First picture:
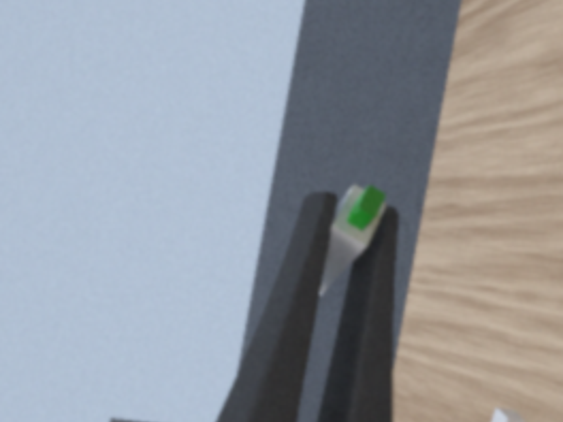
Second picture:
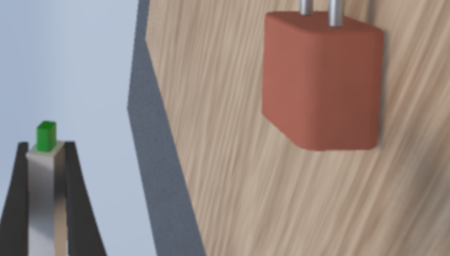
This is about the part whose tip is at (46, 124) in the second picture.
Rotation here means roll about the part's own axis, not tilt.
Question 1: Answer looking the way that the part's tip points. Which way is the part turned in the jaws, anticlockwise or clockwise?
anticlockwise
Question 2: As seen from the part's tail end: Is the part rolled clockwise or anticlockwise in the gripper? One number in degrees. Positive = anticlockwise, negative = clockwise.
20.6
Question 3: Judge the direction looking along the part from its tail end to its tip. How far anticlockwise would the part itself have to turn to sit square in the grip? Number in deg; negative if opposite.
-20.6
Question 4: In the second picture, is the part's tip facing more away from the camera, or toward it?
toward
